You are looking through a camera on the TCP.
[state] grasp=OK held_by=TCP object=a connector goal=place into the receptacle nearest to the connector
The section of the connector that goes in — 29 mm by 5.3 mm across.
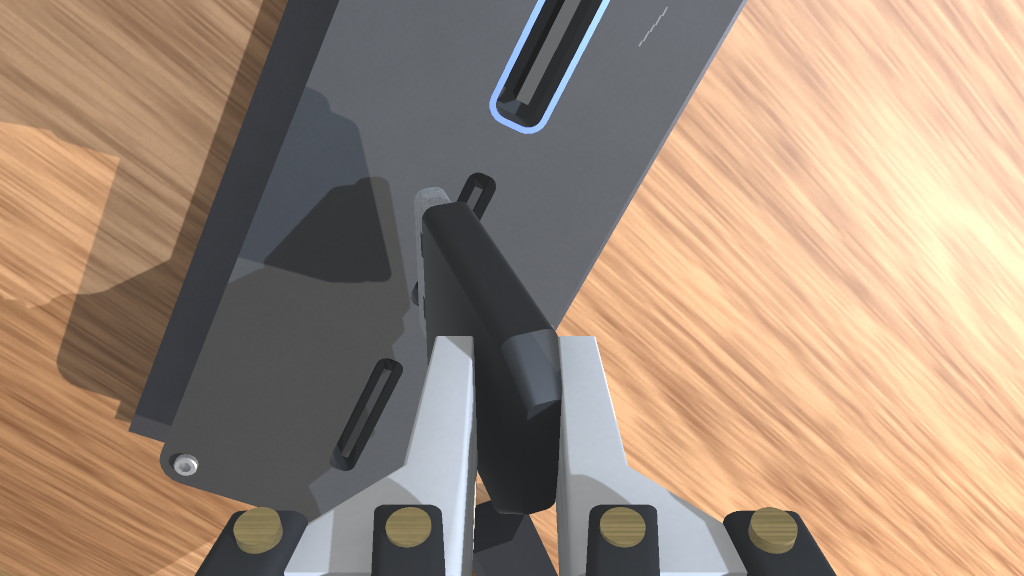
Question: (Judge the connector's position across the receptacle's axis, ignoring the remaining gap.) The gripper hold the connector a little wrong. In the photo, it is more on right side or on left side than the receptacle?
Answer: Left side
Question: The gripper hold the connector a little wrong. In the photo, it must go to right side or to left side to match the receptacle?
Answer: Right side
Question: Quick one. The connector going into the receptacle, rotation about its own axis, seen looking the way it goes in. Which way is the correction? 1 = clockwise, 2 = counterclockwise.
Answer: 1
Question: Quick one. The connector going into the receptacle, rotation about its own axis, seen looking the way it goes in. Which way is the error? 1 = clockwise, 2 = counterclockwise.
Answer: 2
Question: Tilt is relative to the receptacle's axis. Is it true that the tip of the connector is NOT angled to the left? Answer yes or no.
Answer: no
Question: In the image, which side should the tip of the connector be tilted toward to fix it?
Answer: Right
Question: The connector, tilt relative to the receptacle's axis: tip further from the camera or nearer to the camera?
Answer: nearer
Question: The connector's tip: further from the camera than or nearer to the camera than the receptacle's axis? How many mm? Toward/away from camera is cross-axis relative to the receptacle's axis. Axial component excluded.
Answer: 2 mm nearer
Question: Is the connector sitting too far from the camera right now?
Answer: No
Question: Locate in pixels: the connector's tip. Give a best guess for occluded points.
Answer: (431, 261)
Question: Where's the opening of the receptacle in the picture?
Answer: (452, 243)
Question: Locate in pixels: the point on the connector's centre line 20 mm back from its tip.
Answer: (470, 330)
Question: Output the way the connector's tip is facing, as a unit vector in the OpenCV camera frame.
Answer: [-0.37, -0.56, 0.74]
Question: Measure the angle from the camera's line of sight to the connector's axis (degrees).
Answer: 37.1
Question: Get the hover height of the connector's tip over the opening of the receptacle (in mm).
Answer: 13
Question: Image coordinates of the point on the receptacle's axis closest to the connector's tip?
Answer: (454, 273)
